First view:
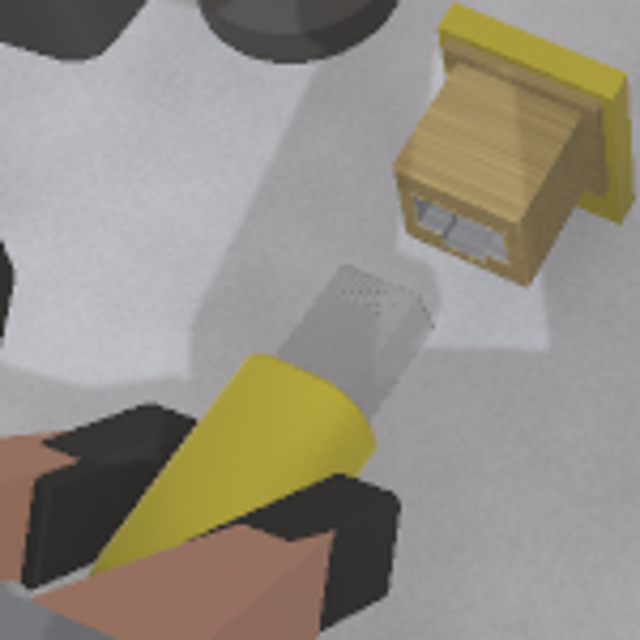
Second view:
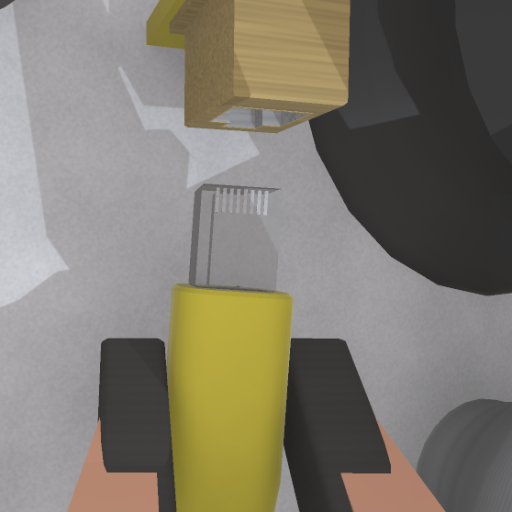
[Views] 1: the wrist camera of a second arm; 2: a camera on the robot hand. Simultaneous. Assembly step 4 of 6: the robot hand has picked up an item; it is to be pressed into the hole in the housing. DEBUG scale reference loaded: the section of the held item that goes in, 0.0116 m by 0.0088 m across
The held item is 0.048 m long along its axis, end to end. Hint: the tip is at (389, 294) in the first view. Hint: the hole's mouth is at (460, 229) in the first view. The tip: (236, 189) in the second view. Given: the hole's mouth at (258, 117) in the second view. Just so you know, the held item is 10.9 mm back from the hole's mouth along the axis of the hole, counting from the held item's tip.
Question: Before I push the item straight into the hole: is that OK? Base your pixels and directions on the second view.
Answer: No. Tilt the item's back end 3° to the right and 3° away from the viewer, pivoting on its tip. Twist it 14° clockwise, as seen from its back end. Shift the item 3.1 mm to the right and 1.5 mm away from the viewer. Then slide it straight in.

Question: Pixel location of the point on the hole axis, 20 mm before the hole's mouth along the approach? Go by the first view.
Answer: (374, 370)

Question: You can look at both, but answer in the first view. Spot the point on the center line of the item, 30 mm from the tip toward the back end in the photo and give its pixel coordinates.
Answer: (235, 509)

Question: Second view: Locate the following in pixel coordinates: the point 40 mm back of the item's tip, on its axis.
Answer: (218, 452)

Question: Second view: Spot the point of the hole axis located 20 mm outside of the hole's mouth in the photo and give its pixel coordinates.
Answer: (256, 249)

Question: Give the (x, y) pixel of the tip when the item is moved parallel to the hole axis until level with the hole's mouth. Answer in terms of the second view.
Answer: (237, 116)

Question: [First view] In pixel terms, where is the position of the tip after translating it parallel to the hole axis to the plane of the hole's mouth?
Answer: (435, 219)

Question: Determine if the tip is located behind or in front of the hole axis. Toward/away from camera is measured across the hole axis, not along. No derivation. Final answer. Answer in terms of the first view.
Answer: Behind

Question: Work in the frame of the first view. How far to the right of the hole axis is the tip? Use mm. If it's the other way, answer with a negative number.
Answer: -3.1

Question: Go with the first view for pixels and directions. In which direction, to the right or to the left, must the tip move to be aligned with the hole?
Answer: Right
